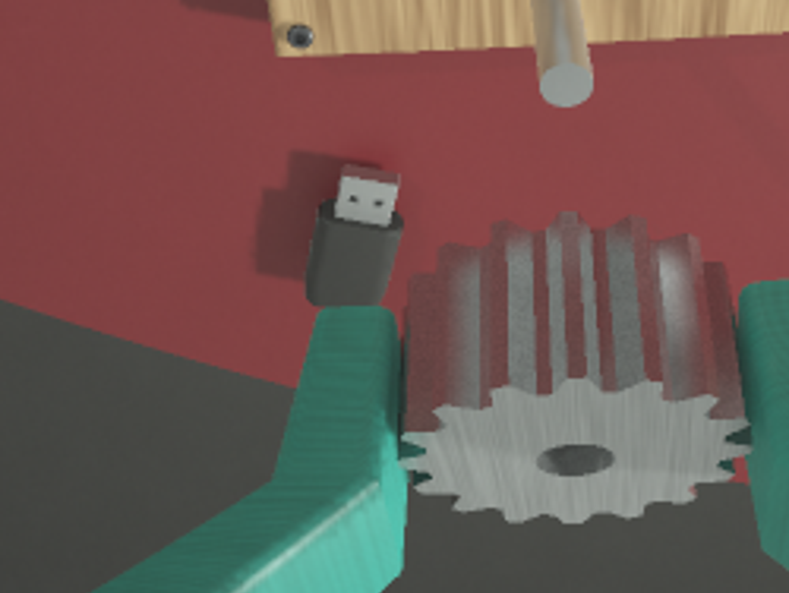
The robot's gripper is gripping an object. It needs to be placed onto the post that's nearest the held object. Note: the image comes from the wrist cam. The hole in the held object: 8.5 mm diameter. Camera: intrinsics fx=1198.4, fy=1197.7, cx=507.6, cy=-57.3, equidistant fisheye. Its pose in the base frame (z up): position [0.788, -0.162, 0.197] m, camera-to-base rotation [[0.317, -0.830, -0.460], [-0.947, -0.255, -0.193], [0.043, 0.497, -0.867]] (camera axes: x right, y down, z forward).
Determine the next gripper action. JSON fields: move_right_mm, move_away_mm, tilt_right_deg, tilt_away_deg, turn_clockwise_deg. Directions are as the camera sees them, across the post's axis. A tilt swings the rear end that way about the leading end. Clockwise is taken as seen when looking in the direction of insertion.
{"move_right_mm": 3.2, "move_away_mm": -8.4, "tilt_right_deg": 3, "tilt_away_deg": -11, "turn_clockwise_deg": 0}
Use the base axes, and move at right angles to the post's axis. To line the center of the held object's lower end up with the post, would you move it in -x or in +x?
+x
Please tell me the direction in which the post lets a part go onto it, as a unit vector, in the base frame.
[0.00, 0.00, -1.00]
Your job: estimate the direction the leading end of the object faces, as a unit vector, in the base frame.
[0.19, 0.03, -0.98]
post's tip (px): (566, 85)
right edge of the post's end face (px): (593, 82)
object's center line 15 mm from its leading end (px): (573, 422)
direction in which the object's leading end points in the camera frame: [-0.01, -0.65, 0.76]
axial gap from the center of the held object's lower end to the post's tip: 31 mm
